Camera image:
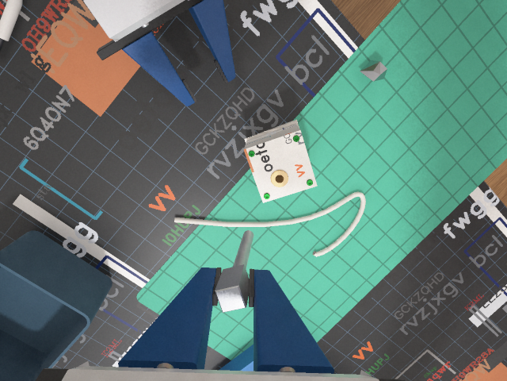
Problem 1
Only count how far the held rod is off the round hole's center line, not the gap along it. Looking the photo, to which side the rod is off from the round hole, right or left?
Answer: Left

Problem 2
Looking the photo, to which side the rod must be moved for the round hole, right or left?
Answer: Right

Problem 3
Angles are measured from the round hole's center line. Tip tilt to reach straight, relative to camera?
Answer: 5.2° toward the camera.

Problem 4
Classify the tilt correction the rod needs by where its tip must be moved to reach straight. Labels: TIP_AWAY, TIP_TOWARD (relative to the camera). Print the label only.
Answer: TIP_TOWARD

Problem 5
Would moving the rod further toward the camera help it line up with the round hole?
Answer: Yes

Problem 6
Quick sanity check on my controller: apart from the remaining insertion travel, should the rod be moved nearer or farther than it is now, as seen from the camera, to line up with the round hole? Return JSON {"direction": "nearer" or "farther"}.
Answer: {"direction": "nearer"}

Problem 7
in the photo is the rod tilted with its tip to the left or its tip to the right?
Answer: right

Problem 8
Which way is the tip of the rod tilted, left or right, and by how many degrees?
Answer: Right, 2.9 degrees

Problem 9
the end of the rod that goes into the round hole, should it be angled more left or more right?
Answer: left
